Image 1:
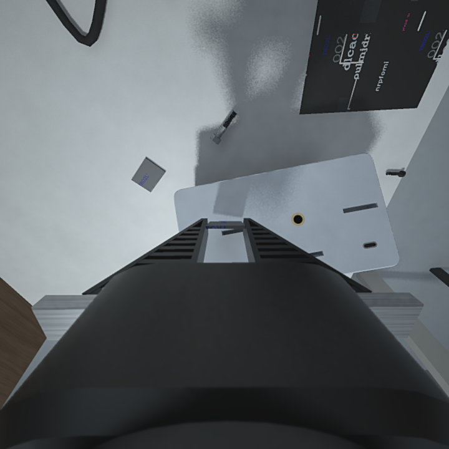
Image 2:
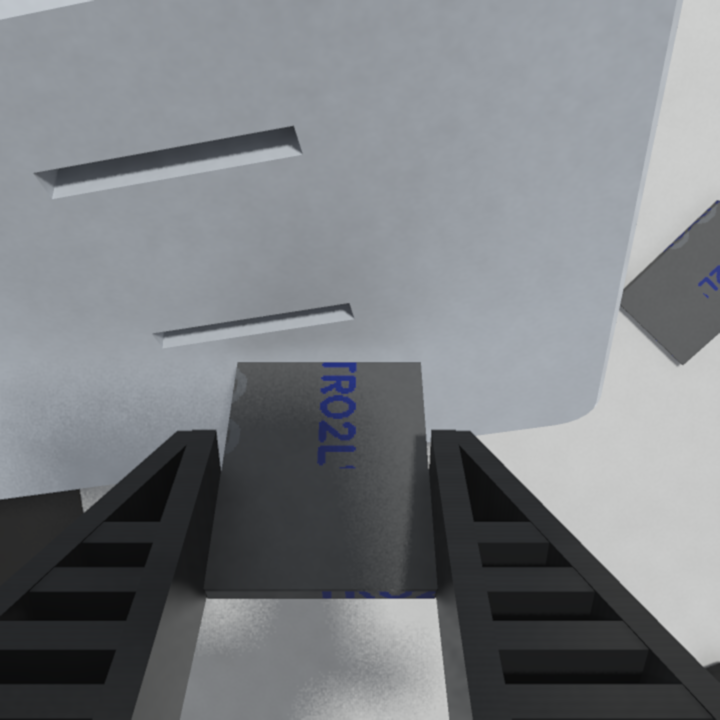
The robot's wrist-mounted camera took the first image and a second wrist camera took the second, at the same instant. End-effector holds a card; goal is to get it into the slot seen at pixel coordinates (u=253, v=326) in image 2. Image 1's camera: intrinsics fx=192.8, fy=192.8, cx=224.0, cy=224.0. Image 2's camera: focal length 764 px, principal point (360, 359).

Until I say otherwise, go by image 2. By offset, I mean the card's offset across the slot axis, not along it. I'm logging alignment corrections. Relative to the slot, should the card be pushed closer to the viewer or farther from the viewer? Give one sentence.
It should be pushed closer to the viewer.

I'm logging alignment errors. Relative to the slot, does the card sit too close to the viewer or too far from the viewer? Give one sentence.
It sits too far from the viewer.

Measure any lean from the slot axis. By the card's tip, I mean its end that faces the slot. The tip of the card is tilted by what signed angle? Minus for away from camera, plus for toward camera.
-11°

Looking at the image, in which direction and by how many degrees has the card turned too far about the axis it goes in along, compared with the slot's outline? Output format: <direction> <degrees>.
clockwise 10

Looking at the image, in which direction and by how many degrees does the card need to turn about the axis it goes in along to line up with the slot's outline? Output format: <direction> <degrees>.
counterclockwise 10

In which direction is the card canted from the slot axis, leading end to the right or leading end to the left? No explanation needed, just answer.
right

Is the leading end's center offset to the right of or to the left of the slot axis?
right

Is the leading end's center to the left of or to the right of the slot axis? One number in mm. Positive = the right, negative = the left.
10
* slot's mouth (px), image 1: (237, 230)
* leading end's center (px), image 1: (225, 222)
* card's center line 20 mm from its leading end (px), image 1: (225, 225)
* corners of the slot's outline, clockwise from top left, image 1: (221, 231), (253, 225), (254, 229), (222, 235)
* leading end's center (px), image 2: (329, 366)
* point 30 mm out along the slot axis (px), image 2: (251, 559)
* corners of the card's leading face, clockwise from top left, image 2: (237, 361), (420, 361), (420, 371), (239, 371)
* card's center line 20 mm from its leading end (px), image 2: (324, 496)
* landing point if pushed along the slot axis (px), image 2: (328, 348)
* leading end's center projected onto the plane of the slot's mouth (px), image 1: (225, 222)
